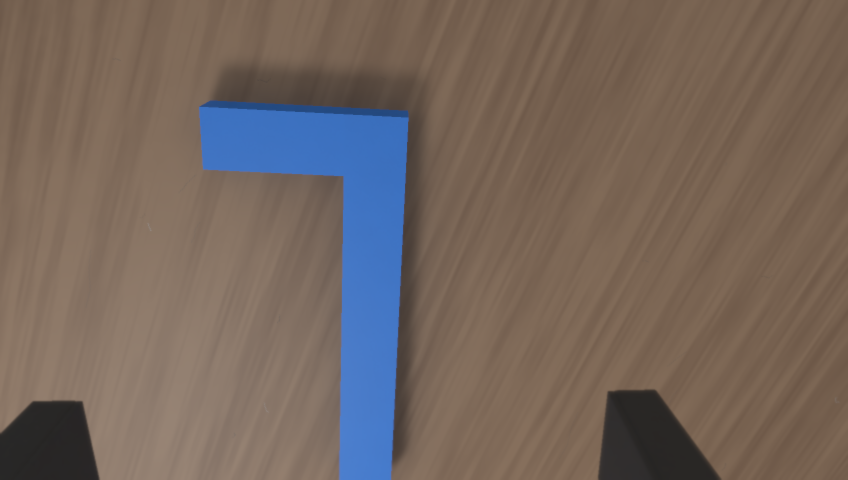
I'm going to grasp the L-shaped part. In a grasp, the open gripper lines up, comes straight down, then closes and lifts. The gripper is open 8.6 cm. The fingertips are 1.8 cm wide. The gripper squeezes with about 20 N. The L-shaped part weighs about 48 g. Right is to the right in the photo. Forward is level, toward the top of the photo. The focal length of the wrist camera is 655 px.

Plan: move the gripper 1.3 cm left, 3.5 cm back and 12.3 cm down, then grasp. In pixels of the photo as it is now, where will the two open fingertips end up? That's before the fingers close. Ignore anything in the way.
(225, 305) and (463, 302)

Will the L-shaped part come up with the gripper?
Yes.
